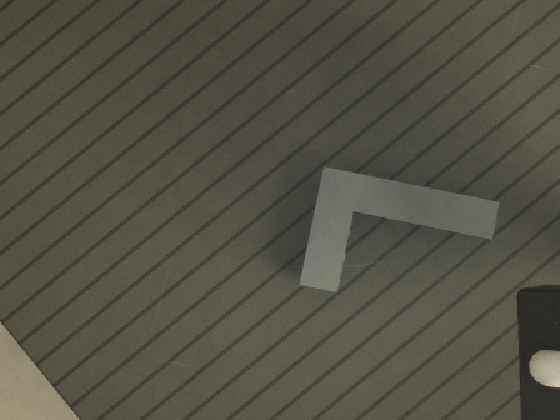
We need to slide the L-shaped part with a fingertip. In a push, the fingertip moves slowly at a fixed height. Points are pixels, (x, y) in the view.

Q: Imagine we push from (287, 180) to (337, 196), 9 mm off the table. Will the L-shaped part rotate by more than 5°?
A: No.
